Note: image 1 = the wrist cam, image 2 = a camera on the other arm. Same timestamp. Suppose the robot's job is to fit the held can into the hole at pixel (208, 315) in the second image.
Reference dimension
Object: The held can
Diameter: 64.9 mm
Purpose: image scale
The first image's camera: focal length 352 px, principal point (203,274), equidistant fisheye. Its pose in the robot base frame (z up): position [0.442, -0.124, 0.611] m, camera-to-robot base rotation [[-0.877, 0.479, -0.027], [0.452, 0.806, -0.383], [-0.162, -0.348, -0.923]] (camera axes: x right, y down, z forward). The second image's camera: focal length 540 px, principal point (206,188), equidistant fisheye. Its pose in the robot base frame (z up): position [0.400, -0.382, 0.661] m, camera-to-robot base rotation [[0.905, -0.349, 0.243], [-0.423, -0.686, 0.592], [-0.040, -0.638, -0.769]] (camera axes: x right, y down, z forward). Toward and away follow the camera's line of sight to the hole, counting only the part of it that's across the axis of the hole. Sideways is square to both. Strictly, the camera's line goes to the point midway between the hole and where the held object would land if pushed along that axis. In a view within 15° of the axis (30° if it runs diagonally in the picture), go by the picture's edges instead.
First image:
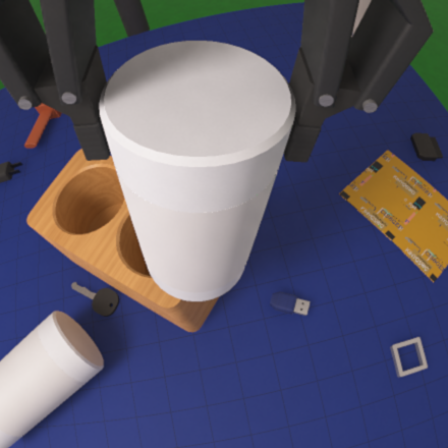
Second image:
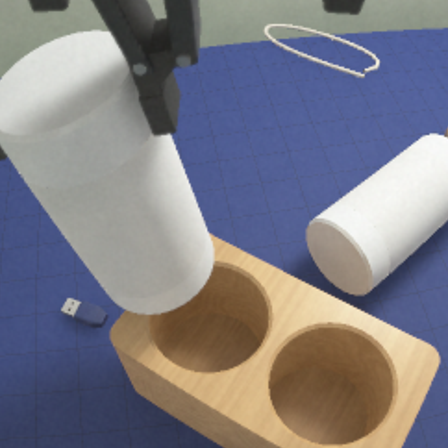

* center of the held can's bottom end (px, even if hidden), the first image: (196,254)
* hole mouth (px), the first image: (160,232)
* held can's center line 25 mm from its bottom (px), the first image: (196,236)
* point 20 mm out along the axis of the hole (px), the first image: (152,219)
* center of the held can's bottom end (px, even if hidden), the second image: (158,263)
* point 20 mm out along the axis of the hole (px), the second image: (207,298)
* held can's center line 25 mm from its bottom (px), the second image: (143,238)
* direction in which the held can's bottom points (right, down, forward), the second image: [0.22, 0.63, 0.74]
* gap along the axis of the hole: 12.5 mm
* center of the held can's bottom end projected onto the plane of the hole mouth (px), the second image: (160,275)
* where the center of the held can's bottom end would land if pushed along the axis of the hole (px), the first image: (199,261)

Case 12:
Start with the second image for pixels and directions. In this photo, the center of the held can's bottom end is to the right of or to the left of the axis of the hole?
left

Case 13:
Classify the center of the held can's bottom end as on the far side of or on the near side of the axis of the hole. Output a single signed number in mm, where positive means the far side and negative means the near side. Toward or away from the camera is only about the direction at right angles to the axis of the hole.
30.0

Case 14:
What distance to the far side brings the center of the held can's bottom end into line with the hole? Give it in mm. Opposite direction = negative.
-30.0

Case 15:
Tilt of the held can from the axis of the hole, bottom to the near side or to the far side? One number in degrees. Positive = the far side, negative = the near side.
-2
